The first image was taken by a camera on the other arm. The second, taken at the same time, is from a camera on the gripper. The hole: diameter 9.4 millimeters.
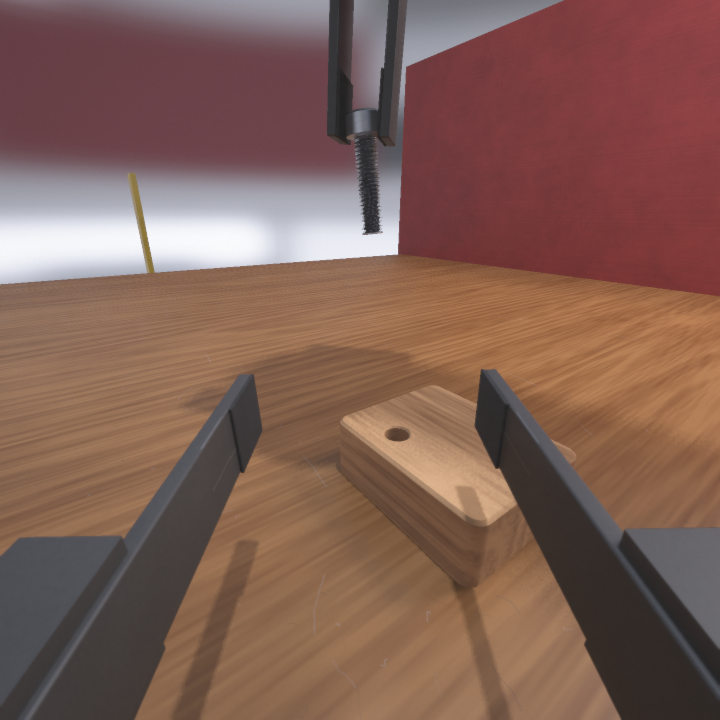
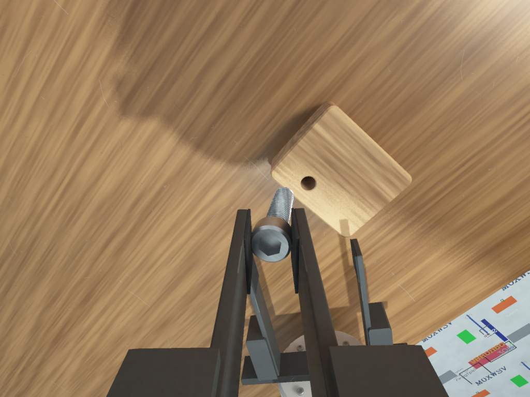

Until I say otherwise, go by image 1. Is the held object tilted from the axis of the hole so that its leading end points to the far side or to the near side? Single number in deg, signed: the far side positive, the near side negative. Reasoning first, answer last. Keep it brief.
If it were straight, the held object would be seen about 87° from end-on
It's seen about 89° from end-on
Its rear end leans 89 - 87 = 2° to the far side, so its leading end points to the near side
Final answer: -2
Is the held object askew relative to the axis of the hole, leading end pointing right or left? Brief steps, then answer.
Leading end at (372, 234)
30 mm back along its center line: (365, 140)
If it were straight, that would be at (374, 139)
The difference has a component of 9.4 px left
At about 2.98 px/mm, that's 9.4 / 2.98 = 3.2 mm
Its rear end leans asin(3.2 / 30) = 6° that way, so its leading end points right
Final answer: right
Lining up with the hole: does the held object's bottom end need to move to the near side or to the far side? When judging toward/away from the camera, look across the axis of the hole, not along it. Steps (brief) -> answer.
Image 1: leading end at (372, 234), hole at (396, 433)
Image 2: leading end at (284, 196), hole at (308, 183)
Let g be the gap along the axis, d the offset away from image 1's camera, and s the offset to the right in image 1
s ≈ -11.4 mm
In image 1 it looks 70.4 mm out along the axis: 0.84 g + 0.54 d + 0.03 s = 70.4
In image 2 it looks 3.0 mm out along the axis: 0.36 g - 0.93 d + 0.06 s = 3.0
Solving: g = 69.5 mm, d = 22.9 mm
Final answer: near side
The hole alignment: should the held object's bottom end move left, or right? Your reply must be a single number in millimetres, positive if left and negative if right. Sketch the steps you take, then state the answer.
Leading end at (372, 234), hole at (396, 433)
Gap along the axis ≈ 69.5 mm
Pushed straight in, it lands at (369, 403)
Its miss has a component of 28.2 px left
Scale that way ≈ 2.48 px/mm
Offset = 28.2 / 2.48 = 11.4 mm
Final answer: -11.4
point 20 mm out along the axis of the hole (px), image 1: (399, 385)
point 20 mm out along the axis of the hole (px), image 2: (310, 196)
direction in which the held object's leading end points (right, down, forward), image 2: [0.17, -0.38, 0.91]
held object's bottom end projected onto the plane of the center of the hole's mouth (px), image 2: (285, 150)
